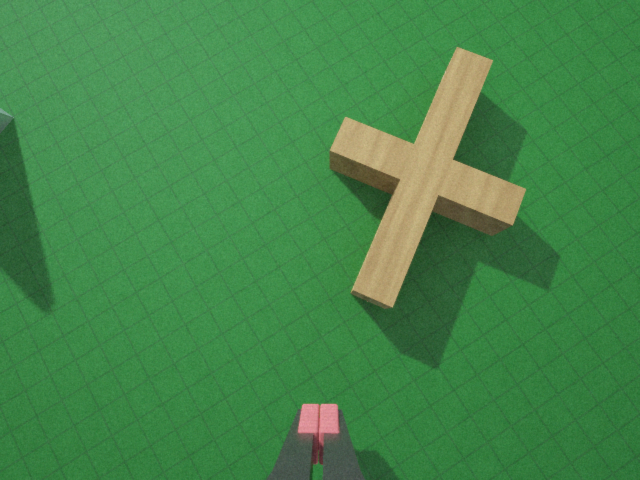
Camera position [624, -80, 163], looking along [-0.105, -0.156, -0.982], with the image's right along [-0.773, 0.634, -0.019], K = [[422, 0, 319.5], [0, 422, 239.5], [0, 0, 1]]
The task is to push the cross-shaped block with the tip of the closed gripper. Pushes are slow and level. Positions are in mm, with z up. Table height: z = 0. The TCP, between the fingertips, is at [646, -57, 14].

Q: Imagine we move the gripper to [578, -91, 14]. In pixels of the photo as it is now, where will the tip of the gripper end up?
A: [406, 212]

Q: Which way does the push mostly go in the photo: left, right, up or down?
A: up

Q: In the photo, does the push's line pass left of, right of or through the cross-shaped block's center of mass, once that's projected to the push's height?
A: Through it

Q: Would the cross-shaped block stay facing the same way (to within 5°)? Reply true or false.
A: true

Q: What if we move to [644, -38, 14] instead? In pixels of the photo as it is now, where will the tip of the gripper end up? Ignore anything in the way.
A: [362, 462]
